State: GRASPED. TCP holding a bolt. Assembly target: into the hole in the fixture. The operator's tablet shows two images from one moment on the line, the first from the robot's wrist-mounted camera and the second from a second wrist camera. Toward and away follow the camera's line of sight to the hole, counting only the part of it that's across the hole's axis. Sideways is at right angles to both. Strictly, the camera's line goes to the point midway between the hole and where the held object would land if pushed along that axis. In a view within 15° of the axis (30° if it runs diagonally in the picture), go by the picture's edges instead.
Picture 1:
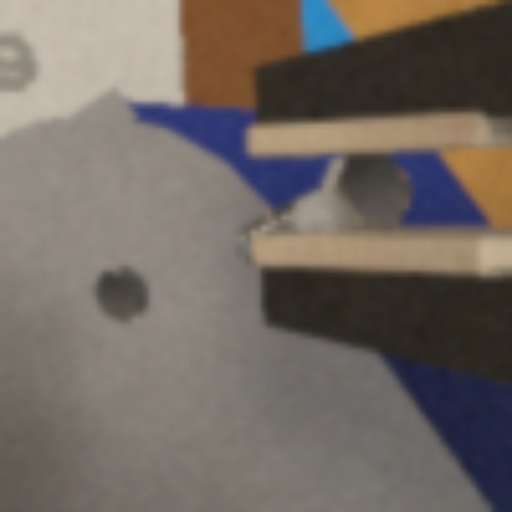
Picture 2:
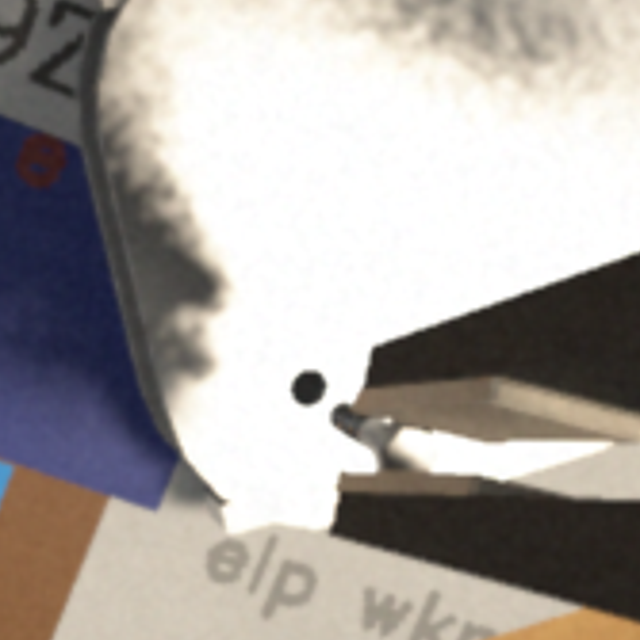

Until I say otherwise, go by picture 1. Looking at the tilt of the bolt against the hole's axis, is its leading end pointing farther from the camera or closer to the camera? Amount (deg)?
0°
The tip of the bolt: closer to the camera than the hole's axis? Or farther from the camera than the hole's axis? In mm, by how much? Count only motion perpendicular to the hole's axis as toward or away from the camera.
2 mm farther
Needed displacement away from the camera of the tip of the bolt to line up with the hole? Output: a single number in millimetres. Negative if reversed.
-2
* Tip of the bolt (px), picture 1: [254, 245]
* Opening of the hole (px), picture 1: [122, 294]
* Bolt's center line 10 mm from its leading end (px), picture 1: [327, 211]
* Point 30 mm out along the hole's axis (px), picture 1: [315, 197]
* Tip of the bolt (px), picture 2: [342, 415]
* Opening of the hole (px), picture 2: [308, 388]
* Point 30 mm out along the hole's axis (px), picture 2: [426, 458]
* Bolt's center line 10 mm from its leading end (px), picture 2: [382, 439]
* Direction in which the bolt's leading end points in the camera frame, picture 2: [-0.18, -0.22, 0.96]
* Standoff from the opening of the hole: 16 mm
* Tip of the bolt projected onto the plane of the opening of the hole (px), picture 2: [285, 380]
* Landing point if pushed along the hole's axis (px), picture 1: [154, 293]
